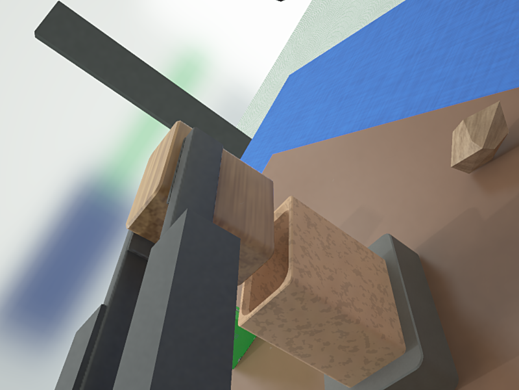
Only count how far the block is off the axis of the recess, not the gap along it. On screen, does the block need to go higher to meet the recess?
No

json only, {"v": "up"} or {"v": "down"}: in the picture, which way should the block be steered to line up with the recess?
{"v": "down"}

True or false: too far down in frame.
False

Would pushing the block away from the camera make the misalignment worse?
No

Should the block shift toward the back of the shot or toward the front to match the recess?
Toward the back

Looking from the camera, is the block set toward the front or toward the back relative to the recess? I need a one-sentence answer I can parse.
It is set toward the front.

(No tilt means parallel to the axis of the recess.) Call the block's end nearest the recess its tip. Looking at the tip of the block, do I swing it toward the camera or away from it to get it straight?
Toward

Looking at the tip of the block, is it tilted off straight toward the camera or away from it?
Away

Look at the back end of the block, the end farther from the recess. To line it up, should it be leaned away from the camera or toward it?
Away

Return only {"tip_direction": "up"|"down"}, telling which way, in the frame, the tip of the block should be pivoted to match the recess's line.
{"tip_direction": "down"}

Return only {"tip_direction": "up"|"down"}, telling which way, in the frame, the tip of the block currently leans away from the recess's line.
{"tip_direction": "up"}
